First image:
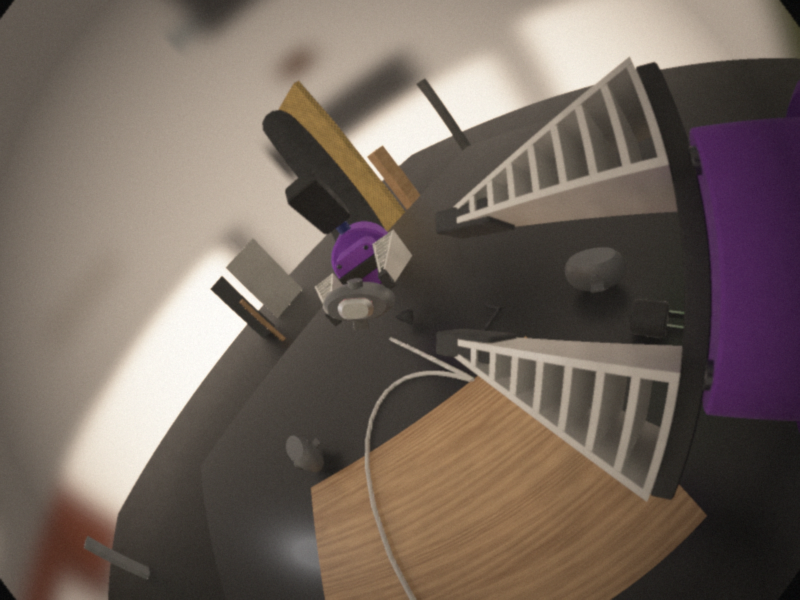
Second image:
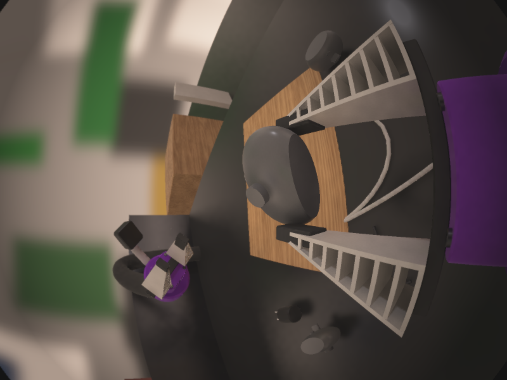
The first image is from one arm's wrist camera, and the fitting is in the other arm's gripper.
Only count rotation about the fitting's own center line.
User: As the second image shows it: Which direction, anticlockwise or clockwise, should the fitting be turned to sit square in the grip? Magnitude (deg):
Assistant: Clockwise, 31°
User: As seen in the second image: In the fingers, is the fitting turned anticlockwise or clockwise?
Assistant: Anticlockwise
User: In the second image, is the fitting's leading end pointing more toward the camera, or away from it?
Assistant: Away
